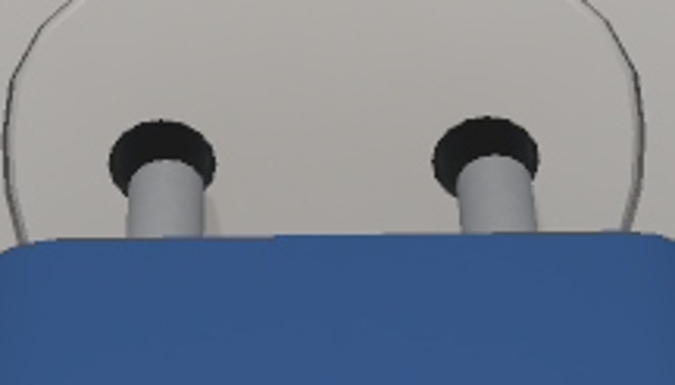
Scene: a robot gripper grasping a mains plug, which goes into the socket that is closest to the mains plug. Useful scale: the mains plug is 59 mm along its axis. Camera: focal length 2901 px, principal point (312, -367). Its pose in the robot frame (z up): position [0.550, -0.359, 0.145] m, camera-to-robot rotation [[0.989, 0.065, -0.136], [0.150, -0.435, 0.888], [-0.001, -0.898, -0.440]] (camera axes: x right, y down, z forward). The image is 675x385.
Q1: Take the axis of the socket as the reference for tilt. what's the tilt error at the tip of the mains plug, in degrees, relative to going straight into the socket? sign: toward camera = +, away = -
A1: +4°

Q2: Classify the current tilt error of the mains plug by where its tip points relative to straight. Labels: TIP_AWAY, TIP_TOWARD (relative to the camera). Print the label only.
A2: TIP_TOWARD

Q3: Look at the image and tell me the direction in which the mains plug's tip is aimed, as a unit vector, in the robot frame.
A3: [-0.17, 0.98, 0.07]

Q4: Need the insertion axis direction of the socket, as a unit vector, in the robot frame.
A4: [-0.17, 0.99, 0.00]

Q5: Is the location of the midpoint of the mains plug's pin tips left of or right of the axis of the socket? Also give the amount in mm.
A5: Right, 0.3 mm

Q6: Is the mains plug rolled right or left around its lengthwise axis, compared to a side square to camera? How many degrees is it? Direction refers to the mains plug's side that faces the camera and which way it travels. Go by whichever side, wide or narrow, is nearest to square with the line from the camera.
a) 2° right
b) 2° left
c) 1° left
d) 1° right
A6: a
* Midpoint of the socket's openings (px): (324, 162)
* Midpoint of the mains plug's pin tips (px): (330, 181)
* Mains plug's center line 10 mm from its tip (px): (335, 301)
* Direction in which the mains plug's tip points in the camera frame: [-0.02, -0.50, 0.87]
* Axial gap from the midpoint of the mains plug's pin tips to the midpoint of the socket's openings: 1.9 mm
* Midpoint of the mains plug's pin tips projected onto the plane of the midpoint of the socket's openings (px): (329, 161)
